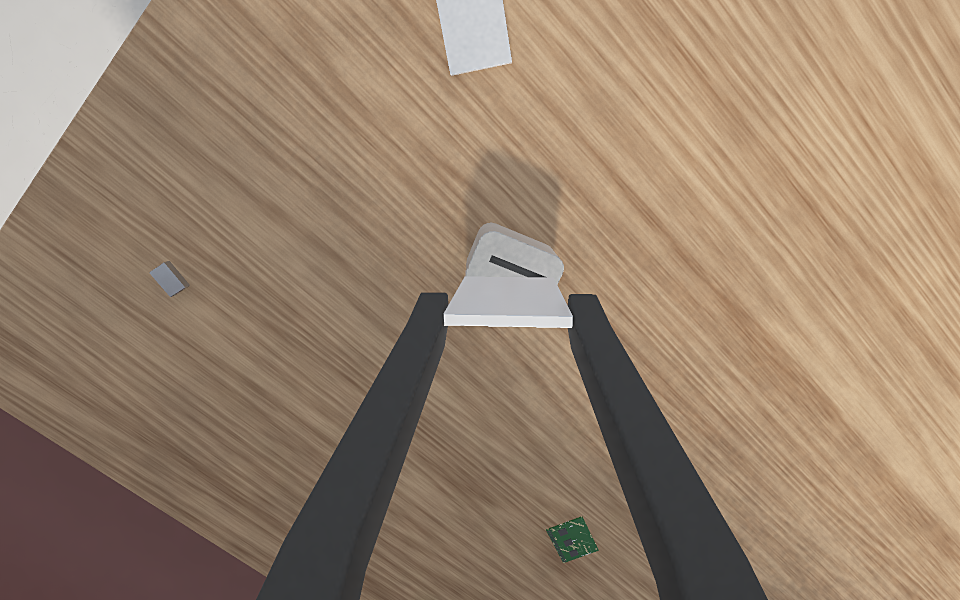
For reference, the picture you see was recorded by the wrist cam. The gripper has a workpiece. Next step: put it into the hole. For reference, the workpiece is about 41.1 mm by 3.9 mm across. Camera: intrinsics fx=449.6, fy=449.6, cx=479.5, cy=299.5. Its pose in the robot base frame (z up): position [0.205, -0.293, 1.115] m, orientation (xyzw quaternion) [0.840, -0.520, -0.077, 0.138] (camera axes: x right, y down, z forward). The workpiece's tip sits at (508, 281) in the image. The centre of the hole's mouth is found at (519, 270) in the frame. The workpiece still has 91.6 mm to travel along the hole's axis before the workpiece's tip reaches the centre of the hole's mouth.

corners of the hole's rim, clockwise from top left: (491, 255), (549, 278), (546, 284), (488, 261)
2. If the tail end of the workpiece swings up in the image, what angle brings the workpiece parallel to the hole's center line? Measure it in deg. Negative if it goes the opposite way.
-5
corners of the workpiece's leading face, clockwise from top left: (464, 276), (553, 277), (553, 285), (464, 284)
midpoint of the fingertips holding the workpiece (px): (507, 306)
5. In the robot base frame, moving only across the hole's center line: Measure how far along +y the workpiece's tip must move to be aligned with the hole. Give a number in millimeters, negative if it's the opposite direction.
-21
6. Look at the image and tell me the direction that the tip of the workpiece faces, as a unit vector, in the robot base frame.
[-0.04, -0.11, -0.99]
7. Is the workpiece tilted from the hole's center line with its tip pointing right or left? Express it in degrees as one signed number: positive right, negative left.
5
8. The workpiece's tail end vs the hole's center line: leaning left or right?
left
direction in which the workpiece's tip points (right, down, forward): [0.07, -0.23, 0.97]
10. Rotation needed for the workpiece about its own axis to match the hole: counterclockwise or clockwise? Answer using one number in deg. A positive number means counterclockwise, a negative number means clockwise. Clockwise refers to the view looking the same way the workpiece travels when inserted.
-22
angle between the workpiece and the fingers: 25°
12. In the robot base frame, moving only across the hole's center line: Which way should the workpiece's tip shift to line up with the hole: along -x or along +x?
-x
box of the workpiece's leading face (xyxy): [464, 276, 553, 285]
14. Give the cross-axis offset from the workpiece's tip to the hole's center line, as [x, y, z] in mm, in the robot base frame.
[-9.8, -20.8, 0.0]
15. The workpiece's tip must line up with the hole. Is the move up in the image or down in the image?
down
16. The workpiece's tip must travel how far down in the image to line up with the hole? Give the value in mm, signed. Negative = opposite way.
18
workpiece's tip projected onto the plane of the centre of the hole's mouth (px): (498, 243)
